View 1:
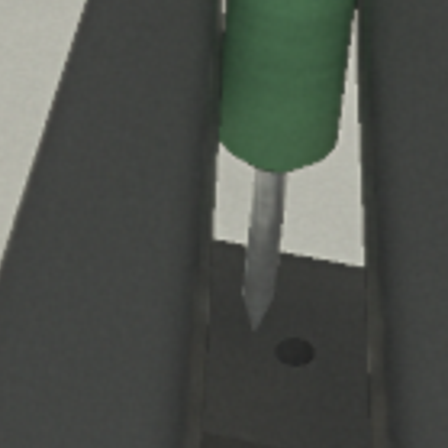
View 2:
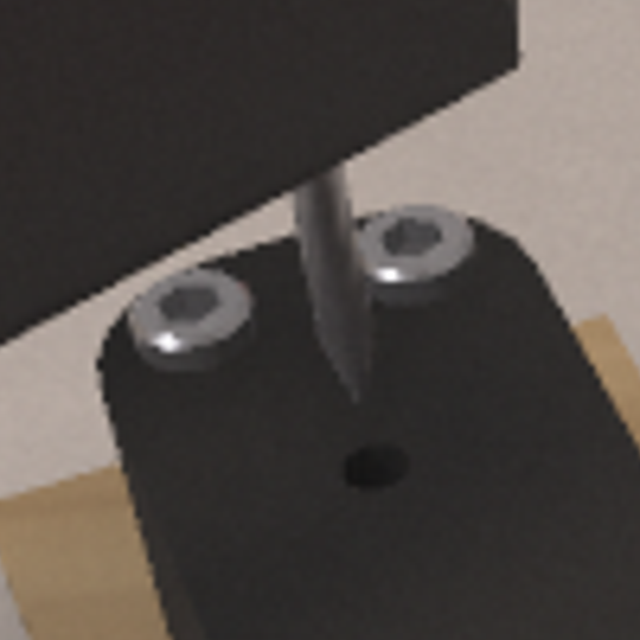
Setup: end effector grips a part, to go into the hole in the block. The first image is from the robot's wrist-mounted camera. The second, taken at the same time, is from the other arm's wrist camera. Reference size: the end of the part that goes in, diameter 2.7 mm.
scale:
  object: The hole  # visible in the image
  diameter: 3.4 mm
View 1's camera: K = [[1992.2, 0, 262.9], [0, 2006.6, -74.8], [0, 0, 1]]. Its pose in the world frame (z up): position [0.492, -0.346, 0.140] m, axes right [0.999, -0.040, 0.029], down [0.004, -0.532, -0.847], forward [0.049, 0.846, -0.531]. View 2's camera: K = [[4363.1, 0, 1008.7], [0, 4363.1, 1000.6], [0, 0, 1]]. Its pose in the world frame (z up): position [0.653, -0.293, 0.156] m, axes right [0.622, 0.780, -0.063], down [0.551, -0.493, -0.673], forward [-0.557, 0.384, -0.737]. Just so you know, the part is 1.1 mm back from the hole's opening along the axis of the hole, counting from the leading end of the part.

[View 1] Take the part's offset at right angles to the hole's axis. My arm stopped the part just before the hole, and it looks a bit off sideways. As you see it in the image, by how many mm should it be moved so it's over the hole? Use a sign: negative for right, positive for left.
-3.5 mm
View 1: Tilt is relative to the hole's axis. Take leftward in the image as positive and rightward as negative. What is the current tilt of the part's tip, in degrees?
3.2°
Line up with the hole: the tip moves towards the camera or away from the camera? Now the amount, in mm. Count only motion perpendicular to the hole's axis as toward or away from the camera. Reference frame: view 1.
Towards, 1.3 mm
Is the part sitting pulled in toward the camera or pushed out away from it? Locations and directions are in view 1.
Pushed out away from the camera, 1.3 mm.
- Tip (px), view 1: (254,329)
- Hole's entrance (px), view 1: (294,351)
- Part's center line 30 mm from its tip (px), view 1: (286,37)
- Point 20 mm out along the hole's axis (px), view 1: (304,163)
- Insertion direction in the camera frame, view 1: [-0.03, 0.85, 0.53]
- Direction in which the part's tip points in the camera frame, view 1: [-0.09, 0.84, 0.53]
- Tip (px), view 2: (360,401)
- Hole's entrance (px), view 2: (375,466)
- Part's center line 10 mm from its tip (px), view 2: (328,241)
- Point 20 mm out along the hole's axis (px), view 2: (299,123)
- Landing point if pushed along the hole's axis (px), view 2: (364,418)
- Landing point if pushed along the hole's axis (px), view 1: (253,339)
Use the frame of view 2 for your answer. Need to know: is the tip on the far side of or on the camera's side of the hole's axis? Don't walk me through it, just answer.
Far side
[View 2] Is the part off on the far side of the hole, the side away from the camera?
Yes
